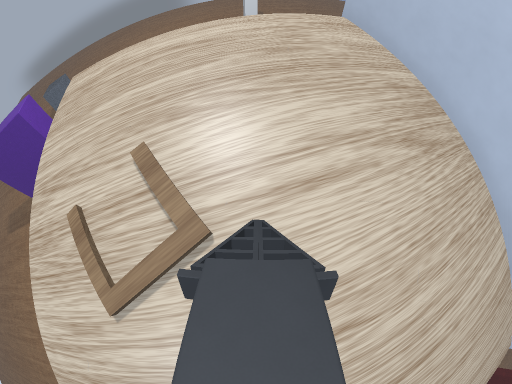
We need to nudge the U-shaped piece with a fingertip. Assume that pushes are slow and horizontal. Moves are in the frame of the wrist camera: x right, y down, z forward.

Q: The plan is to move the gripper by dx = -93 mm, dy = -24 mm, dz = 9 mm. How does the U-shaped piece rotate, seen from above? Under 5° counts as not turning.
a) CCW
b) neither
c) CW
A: a
